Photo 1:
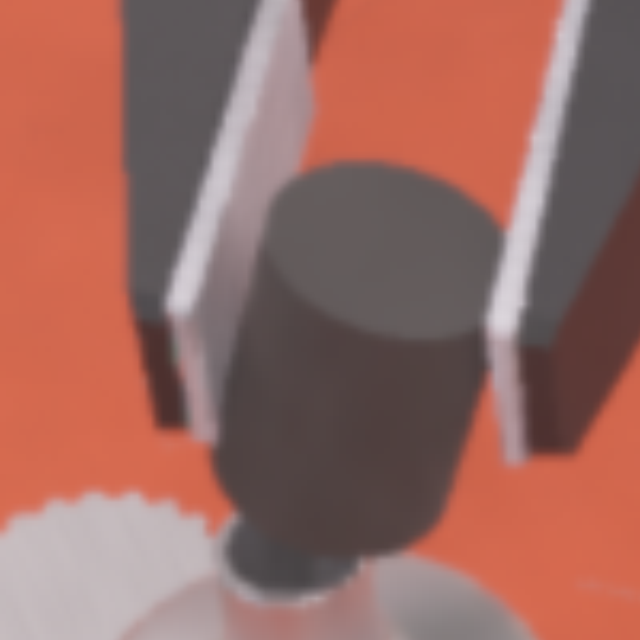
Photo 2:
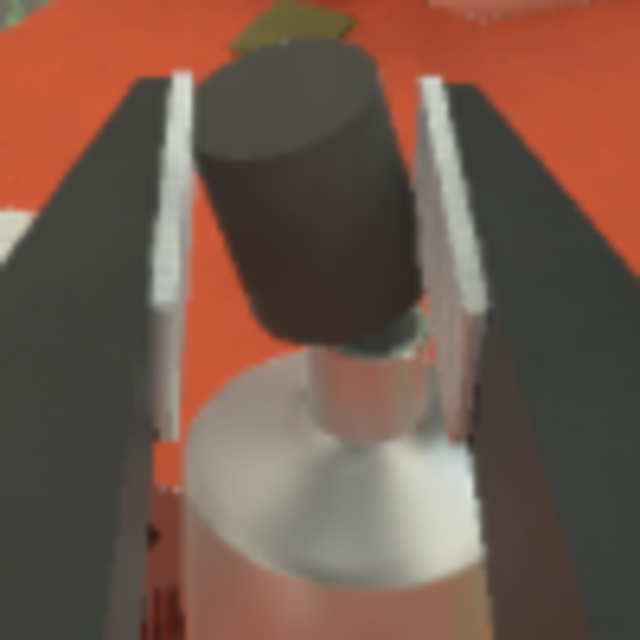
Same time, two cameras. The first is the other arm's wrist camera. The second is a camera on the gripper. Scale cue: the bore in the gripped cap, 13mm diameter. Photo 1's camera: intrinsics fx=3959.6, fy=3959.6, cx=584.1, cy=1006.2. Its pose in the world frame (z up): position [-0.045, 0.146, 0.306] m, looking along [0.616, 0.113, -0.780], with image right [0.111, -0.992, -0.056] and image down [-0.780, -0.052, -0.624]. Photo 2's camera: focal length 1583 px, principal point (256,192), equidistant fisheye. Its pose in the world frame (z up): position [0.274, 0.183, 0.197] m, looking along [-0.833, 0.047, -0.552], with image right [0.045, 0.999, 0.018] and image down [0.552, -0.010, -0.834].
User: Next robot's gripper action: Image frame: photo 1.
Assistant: Swing the gripped cap's upper end 17° left and 3° away from the camera, pivoting on its bottom. Move the gripped cap 3.6 mm left and 0.8 mm toward the camera. Then slide it straight on.
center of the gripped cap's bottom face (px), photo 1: (329,473)
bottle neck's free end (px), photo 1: (290,546)
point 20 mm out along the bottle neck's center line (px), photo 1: (256,337)
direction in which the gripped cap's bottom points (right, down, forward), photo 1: [-0.25, 0.60, 0.76]
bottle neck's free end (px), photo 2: (370,320)
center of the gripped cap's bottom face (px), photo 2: (341,283)
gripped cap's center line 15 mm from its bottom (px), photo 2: (298,155)
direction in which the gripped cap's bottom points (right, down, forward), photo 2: [0.28, 0.77, 0.57]
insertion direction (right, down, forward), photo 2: [-0.02, 0.83, 0.55]
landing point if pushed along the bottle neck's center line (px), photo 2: (338,332)
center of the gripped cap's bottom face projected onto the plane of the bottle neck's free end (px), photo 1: (338,531)
